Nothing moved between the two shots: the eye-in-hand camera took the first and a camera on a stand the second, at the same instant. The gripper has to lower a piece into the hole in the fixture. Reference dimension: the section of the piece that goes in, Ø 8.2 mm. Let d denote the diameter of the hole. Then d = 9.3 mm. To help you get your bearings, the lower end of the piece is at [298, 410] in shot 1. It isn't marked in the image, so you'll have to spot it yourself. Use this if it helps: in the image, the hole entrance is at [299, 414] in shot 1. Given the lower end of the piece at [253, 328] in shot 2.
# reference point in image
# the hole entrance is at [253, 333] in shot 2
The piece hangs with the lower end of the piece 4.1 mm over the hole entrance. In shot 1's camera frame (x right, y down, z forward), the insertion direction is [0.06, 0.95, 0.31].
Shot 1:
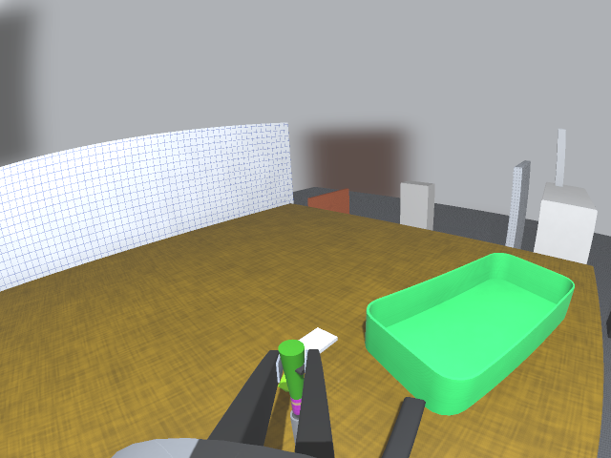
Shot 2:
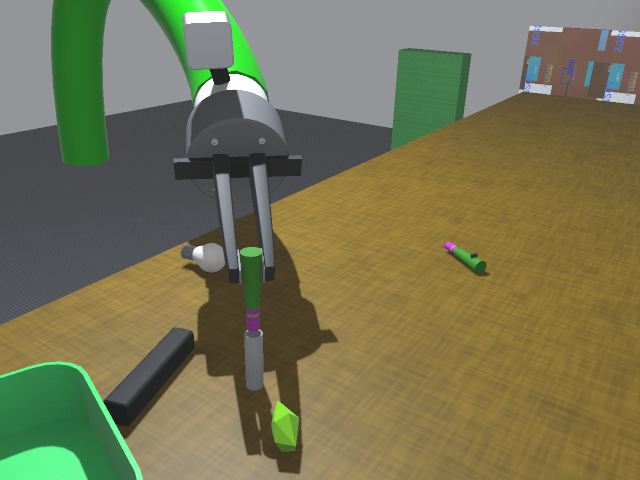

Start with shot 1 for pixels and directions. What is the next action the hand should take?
It's lined up and straight, so push it straight in.

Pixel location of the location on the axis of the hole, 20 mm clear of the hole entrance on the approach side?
[296, 394]

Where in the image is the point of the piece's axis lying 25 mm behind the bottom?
[295, 384]

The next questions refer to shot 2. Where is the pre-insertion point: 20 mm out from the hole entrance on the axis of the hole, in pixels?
[252, 306]

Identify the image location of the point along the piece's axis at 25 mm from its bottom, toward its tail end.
[252, 294]

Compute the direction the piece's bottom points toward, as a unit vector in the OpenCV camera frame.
[-0.03, 0.91, 0.41]

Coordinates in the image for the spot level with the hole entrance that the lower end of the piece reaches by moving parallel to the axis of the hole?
[253, 333]

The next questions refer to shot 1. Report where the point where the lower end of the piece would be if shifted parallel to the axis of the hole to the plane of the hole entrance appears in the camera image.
[299, 414]

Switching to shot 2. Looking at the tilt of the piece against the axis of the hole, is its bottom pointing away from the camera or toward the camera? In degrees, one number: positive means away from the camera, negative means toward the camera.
0.0

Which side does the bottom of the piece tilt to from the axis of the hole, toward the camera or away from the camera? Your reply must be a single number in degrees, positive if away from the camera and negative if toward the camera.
0.0
